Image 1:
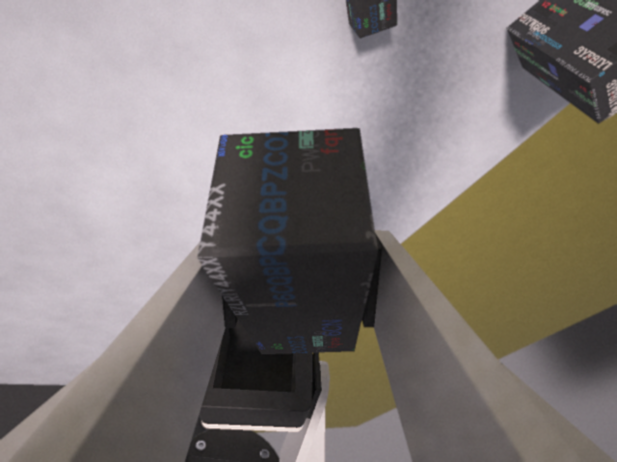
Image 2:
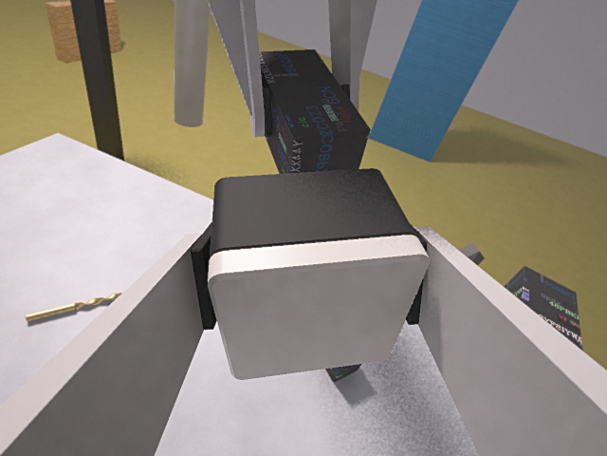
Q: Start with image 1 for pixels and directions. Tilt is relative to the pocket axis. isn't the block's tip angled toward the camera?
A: no
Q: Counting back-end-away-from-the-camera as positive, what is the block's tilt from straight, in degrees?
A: -10 degrees
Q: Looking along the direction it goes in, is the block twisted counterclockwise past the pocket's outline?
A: Yes.
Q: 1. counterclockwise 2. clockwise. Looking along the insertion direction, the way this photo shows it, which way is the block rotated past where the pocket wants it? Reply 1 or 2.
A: 1
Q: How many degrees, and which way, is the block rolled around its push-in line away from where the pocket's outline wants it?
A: 2° counterclockwise.
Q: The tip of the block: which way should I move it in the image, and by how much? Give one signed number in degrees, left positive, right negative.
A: 9°
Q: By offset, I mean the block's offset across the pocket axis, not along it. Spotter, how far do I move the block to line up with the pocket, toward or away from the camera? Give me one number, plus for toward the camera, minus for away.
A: +1.0 mm
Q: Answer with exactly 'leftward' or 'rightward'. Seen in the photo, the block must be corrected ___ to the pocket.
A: leftward
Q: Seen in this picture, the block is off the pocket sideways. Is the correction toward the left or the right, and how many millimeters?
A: Toward the left, 14.9 mm
